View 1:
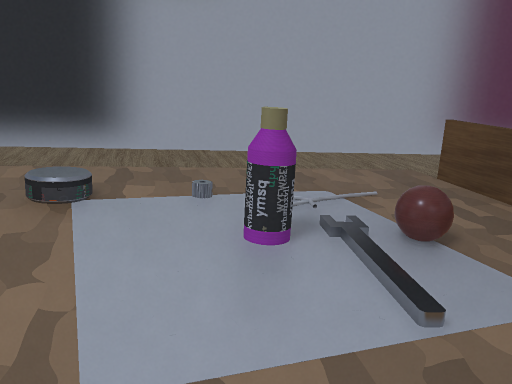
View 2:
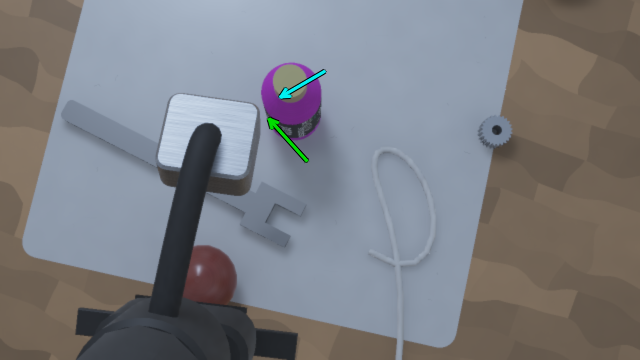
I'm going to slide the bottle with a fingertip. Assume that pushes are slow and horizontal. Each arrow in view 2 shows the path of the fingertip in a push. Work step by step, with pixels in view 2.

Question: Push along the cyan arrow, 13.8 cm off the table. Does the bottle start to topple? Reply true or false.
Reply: Center of mass: [292, 101]
Path: [324, 71] to [281, 96]
The push is 13.8 cm up, and the edge of the base is 2.6 cm past the center of mass.
Tipping takes table friction over about 0.2, and most tables have more.
Answer: true
